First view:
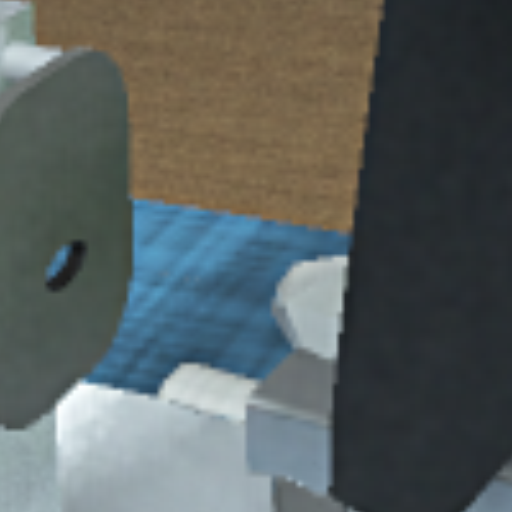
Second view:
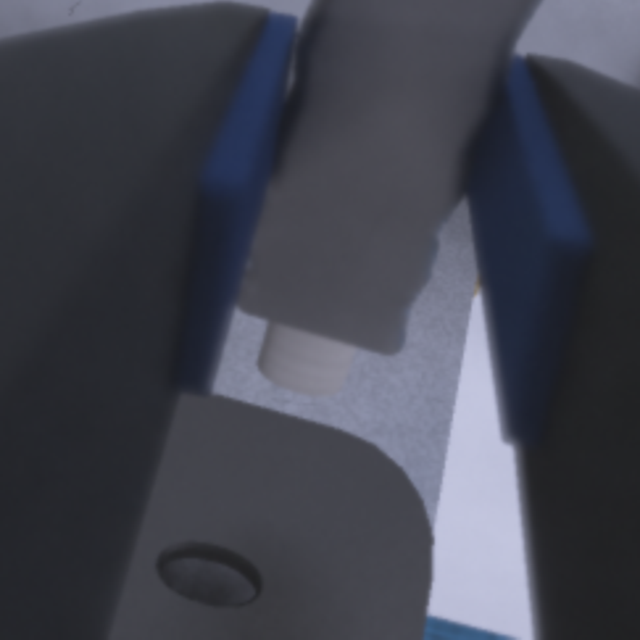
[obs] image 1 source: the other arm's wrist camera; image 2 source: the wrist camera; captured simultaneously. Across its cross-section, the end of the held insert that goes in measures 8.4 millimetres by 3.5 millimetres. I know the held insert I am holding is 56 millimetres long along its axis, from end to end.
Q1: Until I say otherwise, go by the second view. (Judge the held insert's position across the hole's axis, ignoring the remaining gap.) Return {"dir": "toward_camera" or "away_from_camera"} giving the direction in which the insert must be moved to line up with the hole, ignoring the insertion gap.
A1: {"dir": "toward_camera"}
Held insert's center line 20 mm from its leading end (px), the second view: (343, 237)

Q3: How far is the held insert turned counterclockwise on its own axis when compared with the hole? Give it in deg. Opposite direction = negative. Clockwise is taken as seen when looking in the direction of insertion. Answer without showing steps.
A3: 2.1
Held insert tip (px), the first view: (175, 381)
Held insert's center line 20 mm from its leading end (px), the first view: (315, 421)

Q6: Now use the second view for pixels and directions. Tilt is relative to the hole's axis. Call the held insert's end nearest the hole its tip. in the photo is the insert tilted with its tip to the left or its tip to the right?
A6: left
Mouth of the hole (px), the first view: (66, 265)

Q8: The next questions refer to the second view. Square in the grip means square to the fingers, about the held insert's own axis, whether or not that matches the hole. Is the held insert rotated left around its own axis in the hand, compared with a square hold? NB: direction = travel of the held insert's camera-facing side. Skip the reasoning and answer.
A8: Yes
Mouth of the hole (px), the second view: (209, 573)
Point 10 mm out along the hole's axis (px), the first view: (134, 280)
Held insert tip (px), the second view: (299, 377)
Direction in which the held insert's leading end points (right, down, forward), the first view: [-0.86, -0.27, 0.43]

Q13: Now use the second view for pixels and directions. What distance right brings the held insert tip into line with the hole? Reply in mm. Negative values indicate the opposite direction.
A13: -5.4

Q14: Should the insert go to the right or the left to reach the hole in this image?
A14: The left
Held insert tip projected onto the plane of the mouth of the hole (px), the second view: (279, 478)
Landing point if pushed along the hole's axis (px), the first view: (56, 353)

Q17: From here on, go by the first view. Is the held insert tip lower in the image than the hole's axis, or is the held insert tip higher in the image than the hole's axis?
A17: Lower

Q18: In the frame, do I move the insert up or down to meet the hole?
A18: up
